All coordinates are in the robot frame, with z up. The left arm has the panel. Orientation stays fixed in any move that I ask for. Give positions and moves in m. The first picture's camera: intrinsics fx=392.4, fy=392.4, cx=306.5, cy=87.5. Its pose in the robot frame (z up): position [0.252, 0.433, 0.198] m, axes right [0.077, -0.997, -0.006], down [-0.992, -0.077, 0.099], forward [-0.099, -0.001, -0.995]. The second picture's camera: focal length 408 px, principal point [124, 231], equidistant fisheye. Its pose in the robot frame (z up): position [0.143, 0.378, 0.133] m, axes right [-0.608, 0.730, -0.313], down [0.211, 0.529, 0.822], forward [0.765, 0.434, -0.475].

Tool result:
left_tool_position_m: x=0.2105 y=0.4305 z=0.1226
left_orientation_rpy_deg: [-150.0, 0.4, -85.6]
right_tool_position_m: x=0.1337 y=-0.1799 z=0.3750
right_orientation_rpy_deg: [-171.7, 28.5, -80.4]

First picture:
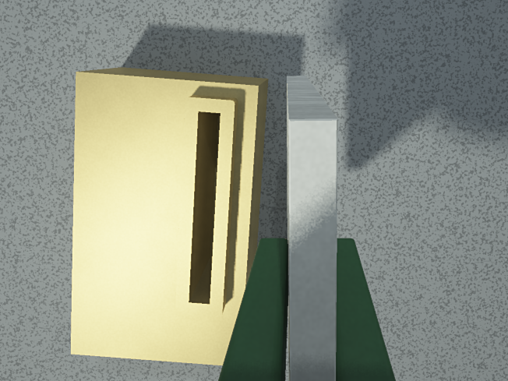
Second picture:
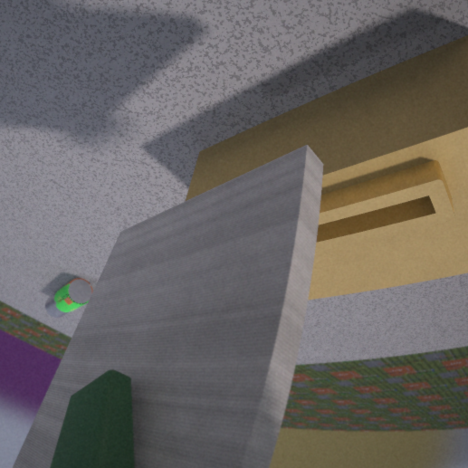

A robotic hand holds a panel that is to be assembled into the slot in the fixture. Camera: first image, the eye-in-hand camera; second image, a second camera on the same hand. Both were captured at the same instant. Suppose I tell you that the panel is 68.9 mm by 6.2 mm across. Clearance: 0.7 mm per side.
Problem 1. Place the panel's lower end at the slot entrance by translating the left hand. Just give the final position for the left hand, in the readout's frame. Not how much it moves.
x=0.1943 y=0.4623 z=0.1159
